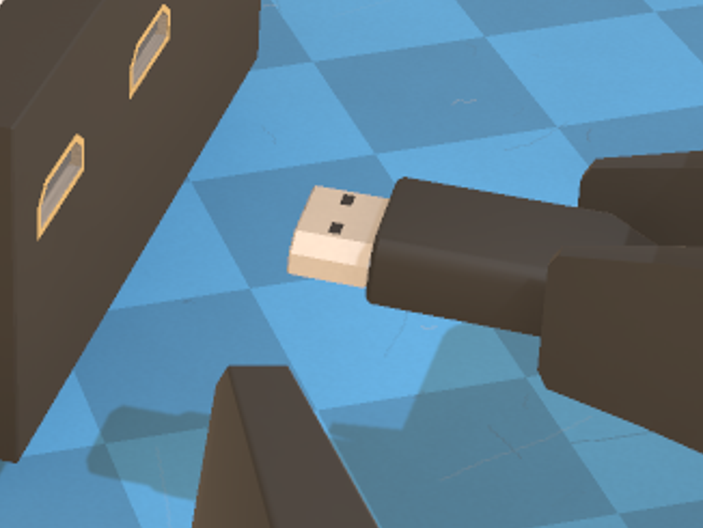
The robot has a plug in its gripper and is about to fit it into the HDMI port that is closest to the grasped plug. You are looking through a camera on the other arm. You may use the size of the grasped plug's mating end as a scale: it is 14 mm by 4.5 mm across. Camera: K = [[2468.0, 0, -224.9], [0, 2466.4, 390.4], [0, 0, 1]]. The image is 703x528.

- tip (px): (302, 223)
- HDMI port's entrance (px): (61, 180)
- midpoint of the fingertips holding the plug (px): (560, 270)
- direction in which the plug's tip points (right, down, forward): [-0.93, -0.21, 0.32]
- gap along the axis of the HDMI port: 28.8 mm
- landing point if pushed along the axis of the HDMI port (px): (61, 179)
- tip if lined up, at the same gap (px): (302, 224)
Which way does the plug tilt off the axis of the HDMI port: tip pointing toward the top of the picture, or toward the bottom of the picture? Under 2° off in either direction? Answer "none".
none
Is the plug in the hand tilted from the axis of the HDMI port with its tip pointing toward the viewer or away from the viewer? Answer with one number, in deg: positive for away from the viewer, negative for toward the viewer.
-3.4
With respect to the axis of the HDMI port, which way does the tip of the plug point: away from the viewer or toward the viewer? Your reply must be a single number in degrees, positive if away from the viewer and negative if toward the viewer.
-3.4
